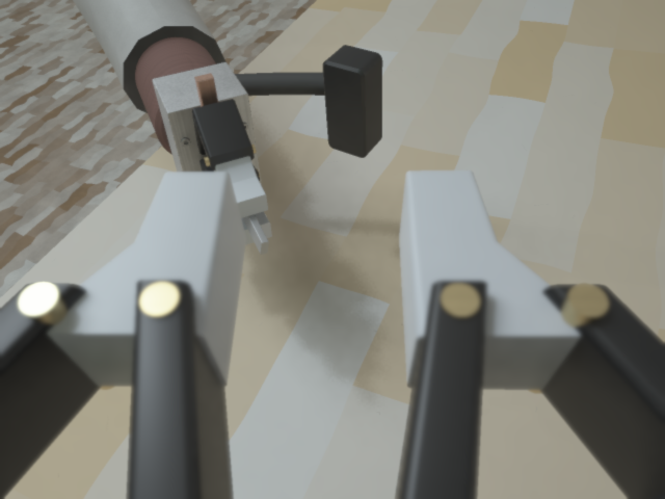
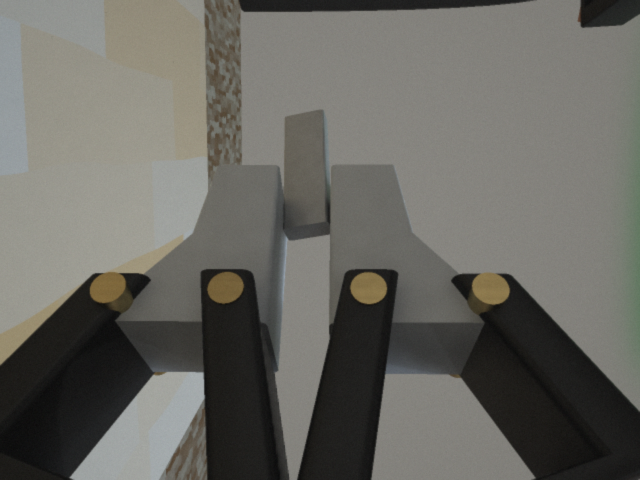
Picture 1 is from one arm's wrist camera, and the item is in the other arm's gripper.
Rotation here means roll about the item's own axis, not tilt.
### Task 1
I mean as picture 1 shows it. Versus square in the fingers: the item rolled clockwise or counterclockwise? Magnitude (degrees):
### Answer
Clockwise, 12°

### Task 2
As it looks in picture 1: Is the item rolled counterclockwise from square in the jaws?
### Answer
No

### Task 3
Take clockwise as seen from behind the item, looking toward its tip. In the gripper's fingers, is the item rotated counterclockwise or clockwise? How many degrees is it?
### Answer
Counterclockwise, 12°
